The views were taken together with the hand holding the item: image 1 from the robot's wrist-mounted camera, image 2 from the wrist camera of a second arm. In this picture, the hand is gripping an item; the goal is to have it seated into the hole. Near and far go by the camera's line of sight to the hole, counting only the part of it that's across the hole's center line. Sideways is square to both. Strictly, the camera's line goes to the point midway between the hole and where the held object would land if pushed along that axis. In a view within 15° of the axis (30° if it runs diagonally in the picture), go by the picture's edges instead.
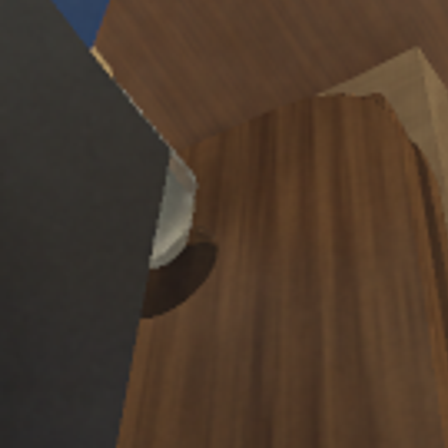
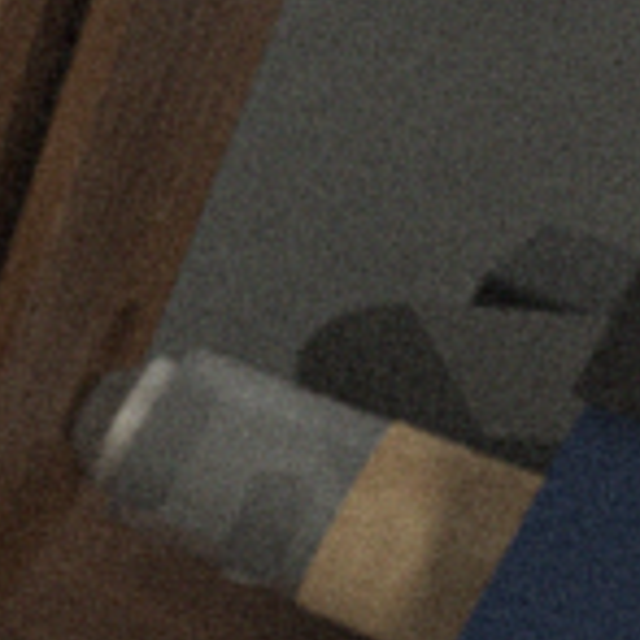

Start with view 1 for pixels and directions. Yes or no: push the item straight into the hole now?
No. Move the item 2.2 mm to the left and 4.4 mm toward the viewer. Then guide it straight in.
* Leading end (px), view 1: x=164, y=246
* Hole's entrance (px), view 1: x=164, y=271
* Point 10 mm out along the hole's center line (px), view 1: x=117, y=221
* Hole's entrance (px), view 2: x=100, y=372
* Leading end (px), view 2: x=90, y=409
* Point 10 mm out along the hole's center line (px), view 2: x=202, y=413
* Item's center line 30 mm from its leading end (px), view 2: x=403, y=537
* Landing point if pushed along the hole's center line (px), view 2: x=88, y=408
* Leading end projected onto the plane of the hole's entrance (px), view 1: x=164, y=247
